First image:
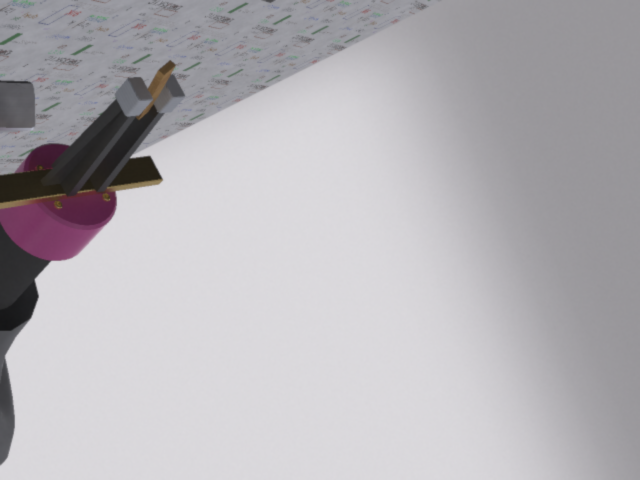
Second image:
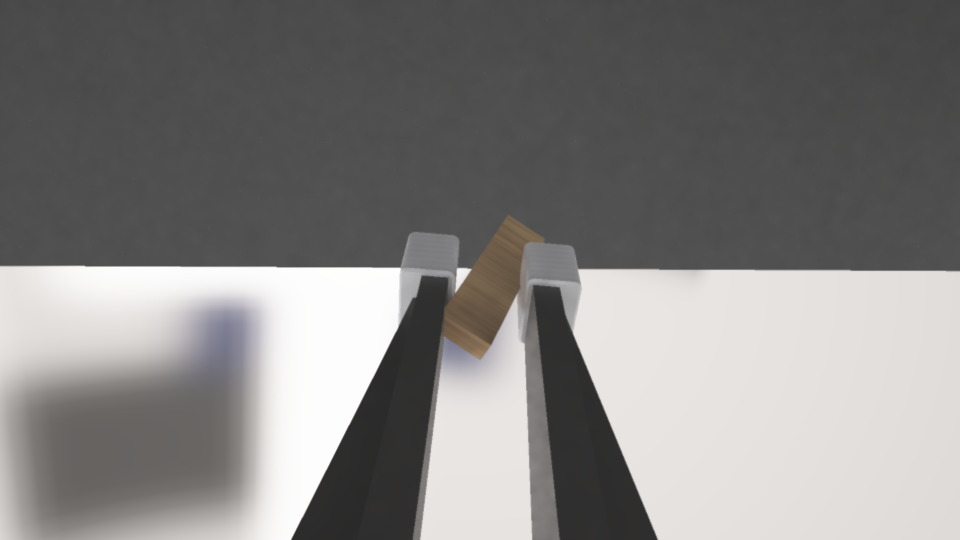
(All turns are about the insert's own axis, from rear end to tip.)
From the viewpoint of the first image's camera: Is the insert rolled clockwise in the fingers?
no
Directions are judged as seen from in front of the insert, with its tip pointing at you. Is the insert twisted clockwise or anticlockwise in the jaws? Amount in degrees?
24 degrees anticlockwise
